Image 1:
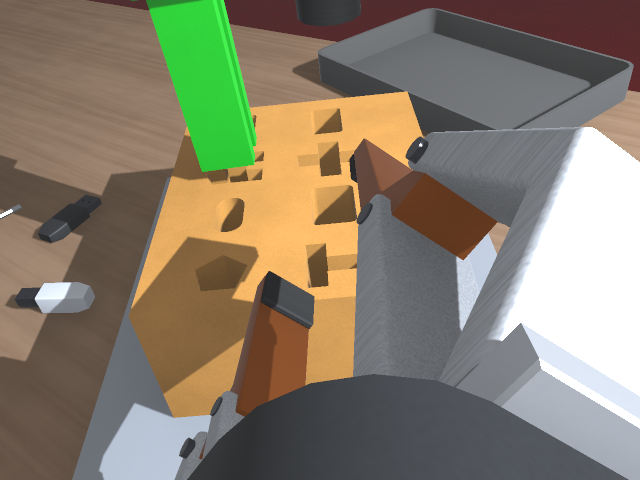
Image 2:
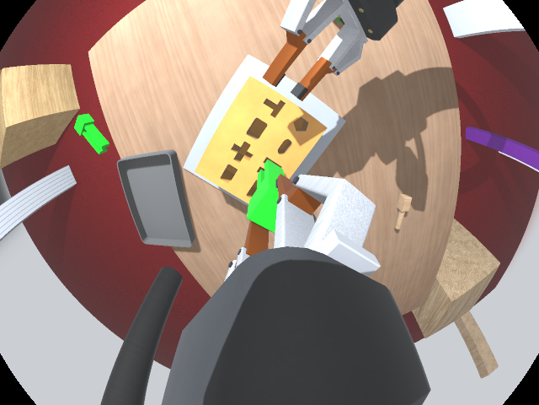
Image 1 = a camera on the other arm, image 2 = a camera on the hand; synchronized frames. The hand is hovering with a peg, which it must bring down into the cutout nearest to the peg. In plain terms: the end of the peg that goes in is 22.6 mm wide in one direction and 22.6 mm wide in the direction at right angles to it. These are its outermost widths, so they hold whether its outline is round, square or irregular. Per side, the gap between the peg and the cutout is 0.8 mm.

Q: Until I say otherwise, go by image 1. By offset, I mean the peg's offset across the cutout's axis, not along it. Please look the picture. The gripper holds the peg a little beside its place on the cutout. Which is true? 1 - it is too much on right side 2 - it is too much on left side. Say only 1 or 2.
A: 2
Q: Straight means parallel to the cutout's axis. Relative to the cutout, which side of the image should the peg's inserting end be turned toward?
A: Left
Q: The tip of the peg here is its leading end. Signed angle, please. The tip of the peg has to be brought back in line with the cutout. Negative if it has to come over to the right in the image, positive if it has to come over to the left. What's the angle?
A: 3°
